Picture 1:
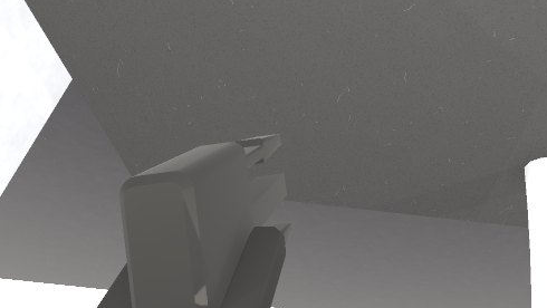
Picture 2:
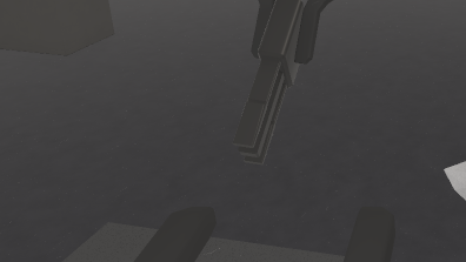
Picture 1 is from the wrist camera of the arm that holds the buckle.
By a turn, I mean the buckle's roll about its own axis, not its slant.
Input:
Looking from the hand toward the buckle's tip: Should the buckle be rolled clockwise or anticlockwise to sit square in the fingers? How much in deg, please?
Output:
Clockwise, 8°
